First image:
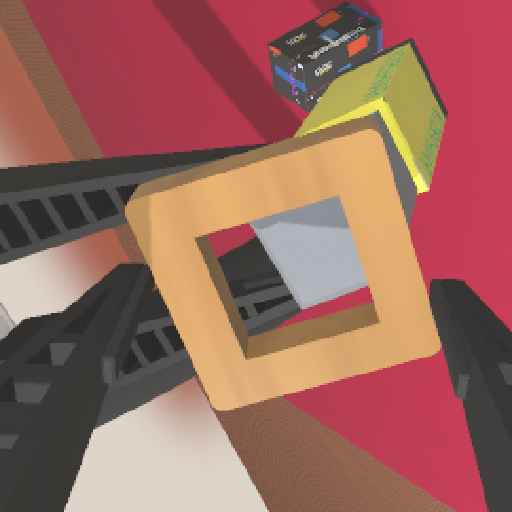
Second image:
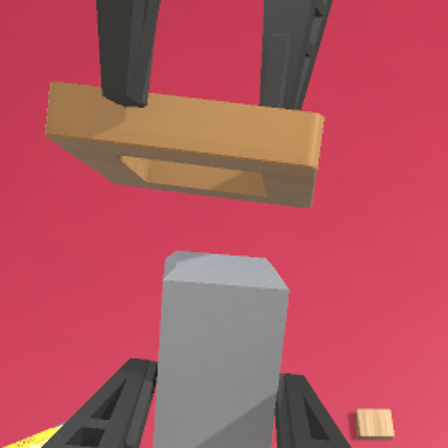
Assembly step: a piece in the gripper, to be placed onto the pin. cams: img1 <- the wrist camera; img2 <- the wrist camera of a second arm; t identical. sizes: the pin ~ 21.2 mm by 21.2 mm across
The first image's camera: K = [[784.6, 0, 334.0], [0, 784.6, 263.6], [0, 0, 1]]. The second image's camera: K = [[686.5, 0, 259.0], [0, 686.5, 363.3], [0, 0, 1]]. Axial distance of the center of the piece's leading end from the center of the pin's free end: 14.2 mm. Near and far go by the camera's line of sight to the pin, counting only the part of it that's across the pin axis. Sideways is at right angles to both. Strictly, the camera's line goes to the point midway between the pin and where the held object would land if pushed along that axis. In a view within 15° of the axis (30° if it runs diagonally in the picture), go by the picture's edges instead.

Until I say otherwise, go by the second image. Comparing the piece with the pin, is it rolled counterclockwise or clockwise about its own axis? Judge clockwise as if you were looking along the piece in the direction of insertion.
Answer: clockwise

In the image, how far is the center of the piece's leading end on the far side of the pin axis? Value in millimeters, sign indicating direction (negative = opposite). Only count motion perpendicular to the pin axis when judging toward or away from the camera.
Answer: 0.6

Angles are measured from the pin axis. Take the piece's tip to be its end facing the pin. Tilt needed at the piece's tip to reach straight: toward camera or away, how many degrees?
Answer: Away, 12°

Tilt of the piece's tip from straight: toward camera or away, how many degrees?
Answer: Toward, 12°

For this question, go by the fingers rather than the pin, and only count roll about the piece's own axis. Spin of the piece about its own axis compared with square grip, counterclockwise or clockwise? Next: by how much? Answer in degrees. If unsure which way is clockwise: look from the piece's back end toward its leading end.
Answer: 21° counterclockwise

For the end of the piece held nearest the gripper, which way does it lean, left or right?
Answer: right

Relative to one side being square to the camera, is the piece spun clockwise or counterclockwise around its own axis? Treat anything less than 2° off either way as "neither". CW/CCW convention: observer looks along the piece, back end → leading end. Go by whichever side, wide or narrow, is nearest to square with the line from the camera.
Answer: clockwise

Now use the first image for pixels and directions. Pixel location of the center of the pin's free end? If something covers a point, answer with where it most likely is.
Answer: x=320, y=252

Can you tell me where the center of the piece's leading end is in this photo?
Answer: x=291, y=261

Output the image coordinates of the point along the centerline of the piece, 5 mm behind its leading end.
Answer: x=290, y=274

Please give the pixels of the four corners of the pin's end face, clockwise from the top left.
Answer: x=259, y=230, x=339, y=197, x=381, y=275, x=303, y=304

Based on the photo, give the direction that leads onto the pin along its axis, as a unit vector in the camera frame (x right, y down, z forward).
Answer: [0.19, -0.47, 0.86]

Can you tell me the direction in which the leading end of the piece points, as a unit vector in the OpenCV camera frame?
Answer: [-0.02, -0.43, 0.90]

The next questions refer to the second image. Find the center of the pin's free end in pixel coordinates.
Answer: x=224, y=262

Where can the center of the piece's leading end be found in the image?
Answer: x=197, y=178

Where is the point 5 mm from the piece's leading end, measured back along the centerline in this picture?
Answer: x=201, y=148

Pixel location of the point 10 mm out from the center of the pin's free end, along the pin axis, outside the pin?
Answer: x=229, y=205

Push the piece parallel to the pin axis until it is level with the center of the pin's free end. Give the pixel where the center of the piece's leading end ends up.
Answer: x=192, y=258

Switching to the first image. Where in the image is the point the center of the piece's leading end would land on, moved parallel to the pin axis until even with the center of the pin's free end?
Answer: x=309, y=225

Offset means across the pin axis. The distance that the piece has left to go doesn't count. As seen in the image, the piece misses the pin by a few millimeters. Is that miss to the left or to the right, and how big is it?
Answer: To the left, 4.0 mm

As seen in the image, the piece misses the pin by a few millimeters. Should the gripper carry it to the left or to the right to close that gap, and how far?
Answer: To the right, 4.0 mm
